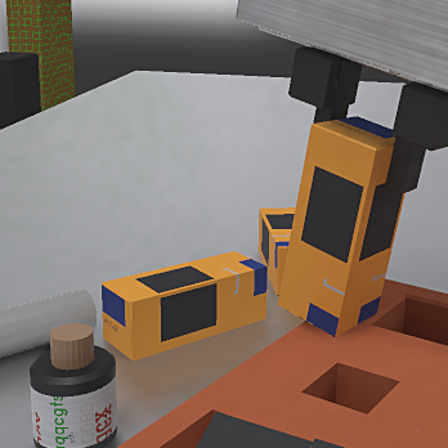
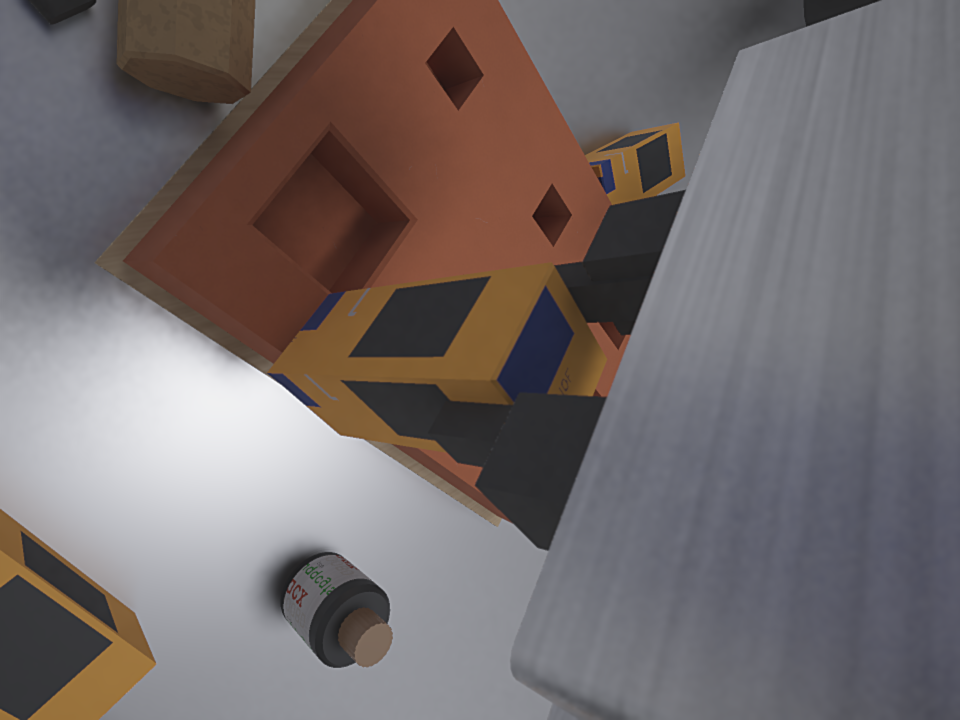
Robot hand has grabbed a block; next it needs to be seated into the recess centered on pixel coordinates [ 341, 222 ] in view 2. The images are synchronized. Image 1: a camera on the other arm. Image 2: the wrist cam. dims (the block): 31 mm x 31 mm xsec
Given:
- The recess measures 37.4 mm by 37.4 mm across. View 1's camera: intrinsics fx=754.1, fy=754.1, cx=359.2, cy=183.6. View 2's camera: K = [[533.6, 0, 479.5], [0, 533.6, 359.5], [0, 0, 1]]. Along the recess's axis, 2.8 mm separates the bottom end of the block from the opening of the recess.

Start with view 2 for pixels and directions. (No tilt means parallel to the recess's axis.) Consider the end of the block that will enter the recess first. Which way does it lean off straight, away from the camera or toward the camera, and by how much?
Toward the camera, 6°
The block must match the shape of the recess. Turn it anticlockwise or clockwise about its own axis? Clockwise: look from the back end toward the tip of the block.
anticlockwise
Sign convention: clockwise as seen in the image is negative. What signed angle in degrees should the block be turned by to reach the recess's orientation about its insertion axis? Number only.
7
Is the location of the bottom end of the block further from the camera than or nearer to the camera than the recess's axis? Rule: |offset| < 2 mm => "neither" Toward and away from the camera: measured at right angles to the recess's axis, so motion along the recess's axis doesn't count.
neither
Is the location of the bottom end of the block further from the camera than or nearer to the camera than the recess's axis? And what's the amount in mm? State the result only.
0.9 mm nearer
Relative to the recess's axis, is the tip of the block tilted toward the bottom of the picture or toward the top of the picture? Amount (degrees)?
8° down
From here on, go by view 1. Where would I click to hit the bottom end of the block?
[327, 310]
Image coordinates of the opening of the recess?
[427, 318]
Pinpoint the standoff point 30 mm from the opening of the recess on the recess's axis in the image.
[432, 253]
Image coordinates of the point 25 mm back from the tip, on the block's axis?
[338, 258]
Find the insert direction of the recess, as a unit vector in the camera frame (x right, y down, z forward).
[-0.05, 0.97, 0.25]
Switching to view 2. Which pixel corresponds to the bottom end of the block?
[333, 365]
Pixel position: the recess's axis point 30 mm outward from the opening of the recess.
[396, 216]
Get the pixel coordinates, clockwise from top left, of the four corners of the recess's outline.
[331, 129], [412, 219], [351, 308], [254, 224]
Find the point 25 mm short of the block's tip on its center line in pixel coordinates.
[384, 366]
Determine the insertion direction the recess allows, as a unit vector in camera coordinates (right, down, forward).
[-0.67, -0.14, 0.73]
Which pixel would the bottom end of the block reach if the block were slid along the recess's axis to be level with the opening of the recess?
[328, 364]
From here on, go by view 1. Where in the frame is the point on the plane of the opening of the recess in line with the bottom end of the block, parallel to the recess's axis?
[327, 316]
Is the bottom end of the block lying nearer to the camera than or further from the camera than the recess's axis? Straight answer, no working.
nearer
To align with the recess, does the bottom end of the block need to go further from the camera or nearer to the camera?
further
